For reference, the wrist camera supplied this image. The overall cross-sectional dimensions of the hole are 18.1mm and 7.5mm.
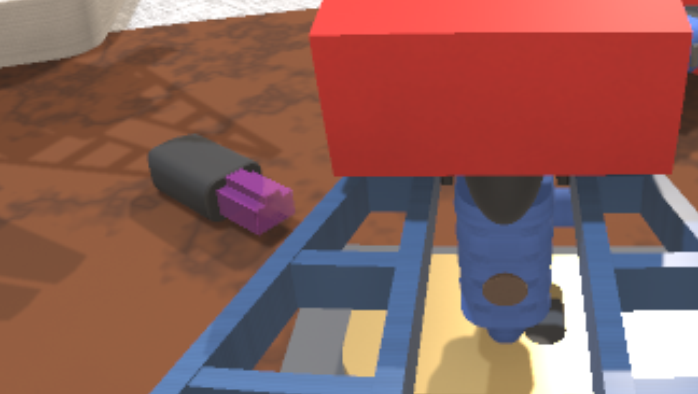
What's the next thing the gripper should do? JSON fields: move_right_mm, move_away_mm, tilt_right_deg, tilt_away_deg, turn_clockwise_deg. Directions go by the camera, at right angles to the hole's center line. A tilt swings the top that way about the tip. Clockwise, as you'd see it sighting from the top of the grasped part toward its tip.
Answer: {"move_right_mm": 6.8, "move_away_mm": 2.4, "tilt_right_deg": 0, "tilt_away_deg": 11, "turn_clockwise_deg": 0}
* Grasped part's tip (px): (505, 307)
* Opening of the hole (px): (543, 311)
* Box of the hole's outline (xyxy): [522, 281, 565, 344]
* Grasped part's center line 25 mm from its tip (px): (504, 205)
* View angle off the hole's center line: 50°
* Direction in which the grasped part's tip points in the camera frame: [0.03, 0.79, 0.62]
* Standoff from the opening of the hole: 2.7 mm
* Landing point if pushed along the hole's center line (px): (505, 318)
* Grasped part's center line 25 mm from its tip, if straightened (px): (506, 187)
